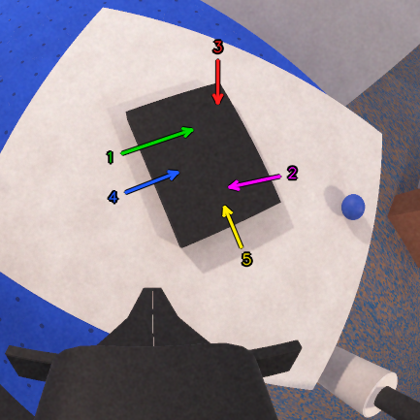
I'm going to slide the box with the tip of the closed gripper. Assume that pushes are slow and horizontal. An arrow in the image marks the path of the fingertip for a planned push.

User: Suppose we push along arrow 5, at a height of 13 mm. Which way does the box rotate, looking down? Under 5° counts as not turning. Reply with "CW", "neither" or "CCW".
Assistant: neither
